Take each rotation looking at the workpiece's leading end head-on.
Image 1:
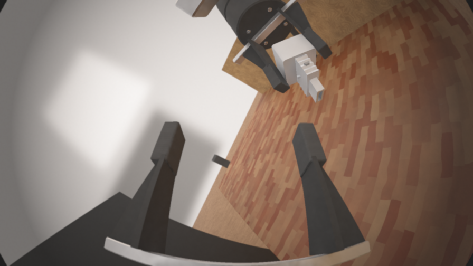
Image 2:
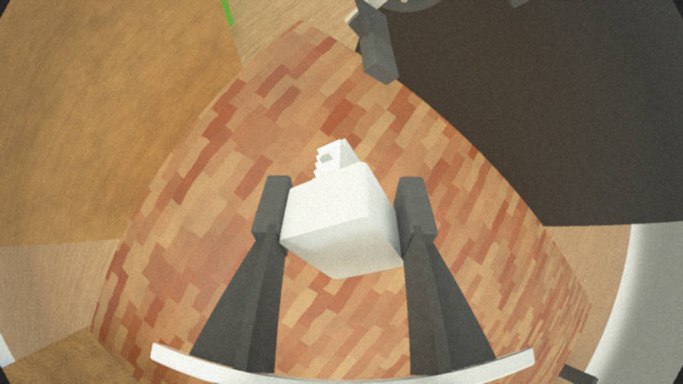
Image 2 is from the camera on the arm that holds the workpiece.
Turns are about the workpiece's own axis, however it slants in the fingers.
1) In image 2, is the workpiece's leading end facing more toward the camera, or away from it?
away
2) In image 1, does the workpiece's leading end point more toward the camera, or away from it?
toward
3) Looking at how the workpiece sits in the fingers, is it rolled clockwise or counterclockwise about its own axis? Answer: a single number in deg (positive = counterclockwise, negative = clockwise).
-28
